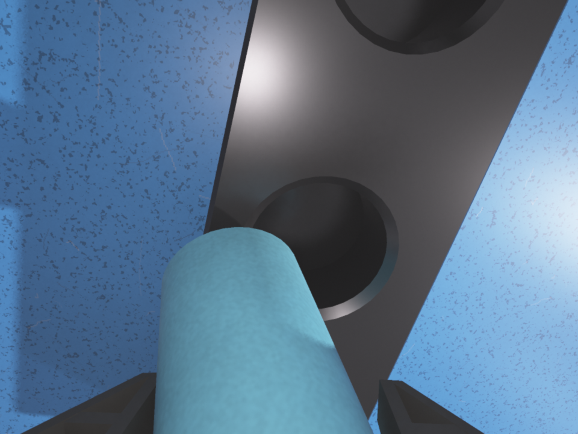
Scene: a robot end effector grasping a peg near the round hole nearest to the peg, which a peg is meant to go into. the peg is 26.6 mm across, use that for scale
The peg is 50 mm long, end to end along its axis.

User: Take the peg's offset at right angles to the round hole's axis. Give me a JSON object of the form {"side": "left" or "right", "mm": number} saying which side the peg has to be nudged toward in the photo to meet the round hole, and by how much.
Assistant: {"side": "right", "mm": 18.8}
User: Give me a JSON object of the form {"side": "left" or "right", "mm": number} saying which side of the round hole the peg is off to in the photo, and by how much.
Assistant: {"side": "left", "mm": 18.8}
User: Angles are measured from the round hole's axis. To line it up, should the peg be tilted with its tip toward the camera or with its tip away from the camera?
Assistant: Tilt it 10° with its tip away from the camera.
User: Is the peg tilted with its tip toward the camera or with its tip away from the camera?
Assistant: It's tilted 10° with its tip toward the camera.
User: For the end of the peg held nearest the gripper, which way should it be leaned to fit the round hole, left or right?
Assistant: left
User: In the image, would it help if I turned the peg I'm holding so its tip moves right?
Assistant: Yes
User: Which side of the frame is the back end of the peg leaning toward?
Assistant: Right
